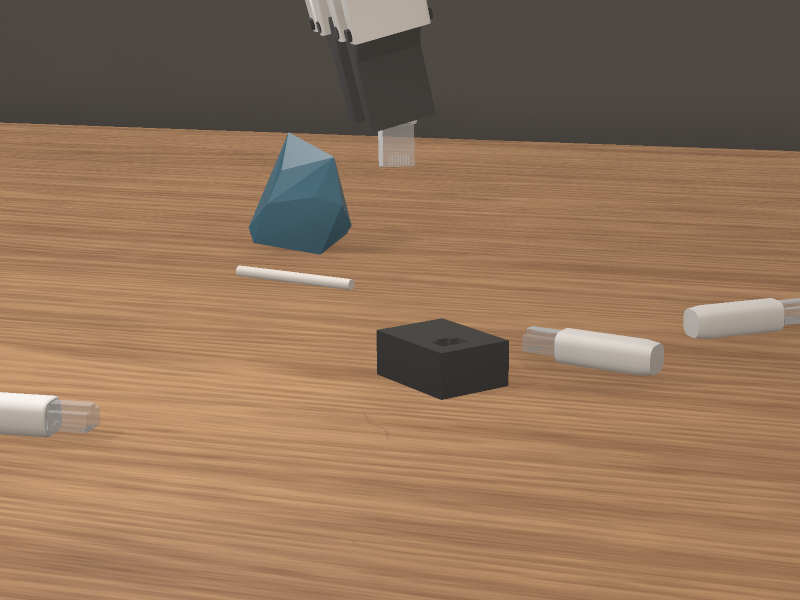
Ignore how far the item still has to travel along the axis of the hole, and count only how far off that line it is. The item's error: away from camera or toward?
Toward the camera.
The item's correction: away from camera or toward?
Away from the camera.
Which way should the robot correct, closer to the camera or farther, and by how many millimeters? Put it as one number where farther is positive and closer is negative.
+13.2 mm
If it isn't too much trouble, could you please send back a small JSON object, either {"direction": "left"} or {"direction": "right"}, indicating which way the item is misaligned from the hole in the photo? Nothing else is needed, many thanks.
{"direction": "left"}
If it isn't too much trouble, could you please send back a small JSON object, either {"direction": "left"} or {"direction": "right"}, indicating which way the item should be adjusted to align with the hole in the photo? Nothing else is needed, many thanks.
{"direction": "right"}
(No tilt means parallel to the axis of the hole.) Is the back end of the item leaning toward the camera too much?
No
